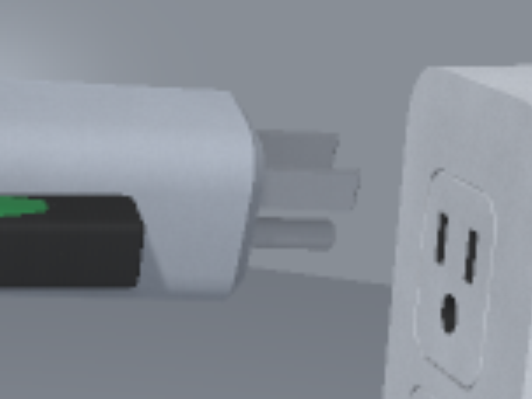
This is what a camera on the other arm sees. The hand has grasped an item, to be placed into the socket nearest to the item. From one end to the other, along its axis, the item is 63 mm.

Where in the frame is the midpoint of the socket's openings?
[452, 278]
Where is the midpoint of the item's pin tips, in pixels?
[338, 201]
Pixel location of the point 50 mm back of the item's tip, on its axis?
[28, 189]
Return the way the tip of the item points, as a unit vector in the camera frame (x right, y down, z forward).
[0.97, -0.02, 0.24]
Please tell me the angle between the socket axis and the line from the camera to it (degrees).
67.5°
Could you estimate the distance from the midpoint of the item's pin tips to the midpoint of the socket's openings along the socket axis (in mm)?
20.6 mm
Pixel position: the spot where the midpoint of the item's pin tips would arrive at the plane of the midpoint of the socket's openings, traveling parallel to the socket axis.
[460, 199]
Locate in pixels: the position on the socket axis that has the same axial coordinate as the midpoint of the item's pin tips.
[333, 282]
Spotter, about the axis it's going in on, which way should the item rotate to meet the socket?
Counterclockwise
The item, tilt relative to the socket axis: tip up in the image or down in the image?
Down
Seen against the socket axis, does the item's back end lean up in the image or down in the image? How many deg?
Up, 3.0°
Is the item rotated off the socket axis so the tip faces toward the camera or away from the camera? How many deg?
Away, 0.6°
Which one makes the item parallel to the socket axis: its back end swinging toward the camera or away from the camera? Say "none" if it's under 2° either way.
none
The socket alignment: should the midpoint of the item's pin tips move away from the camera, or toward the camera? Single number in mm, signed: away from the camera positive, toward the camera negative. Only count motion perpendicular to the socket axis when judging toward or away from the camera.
2.7
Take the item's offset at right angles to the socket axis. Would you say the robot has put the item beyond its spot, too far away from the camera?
No
